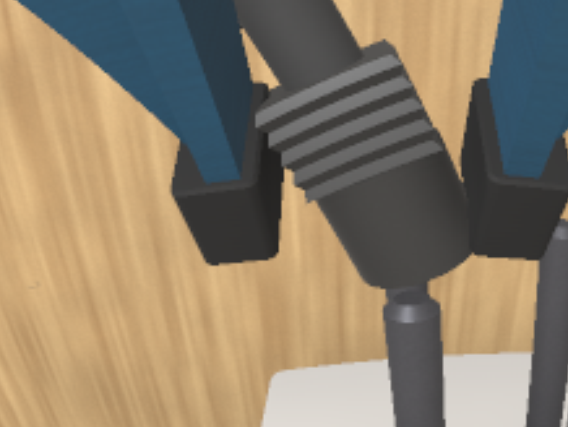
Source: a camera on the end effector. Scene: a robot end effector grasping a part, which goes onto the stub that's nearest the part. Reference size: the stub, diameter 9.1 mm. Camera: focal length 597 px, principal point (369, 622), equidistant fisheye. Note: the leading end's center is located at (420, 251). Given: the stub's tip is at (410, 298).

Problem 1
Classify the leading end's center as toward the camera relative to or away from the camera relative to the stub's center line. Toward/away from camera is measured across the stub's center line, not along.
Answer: away
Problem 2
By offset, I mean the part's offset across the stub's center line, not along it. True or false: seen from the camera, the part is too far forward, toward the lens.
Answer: False
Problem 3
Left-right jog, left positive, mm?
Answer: 2.0 mm
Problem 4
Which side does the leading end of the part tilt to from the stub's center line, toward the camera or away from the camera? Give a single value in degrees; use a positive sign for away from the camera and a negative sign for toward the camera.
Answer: 5
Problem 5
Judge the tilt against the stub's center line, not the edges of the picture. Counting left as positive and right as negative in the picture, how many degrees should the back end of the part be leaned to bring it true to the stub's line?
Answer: -18°
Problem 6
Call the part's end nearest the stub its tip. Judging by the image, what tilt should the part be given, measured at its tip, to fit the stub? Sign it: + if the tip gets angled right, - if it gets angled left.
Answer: -18°
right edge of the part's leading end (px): (481, 232)
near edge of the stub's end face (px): (411, 305)
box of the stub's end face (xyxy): [393, 290, 427, 305]
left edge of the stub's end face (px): (393, 299)
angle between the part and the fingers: 35°
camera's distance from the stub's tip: 9.6 cm
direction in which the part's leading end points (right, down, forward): [0.42, 0.40, 0.81]
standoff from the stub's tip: 6.2 mm
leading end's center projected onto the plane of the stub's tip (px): (422, 286)
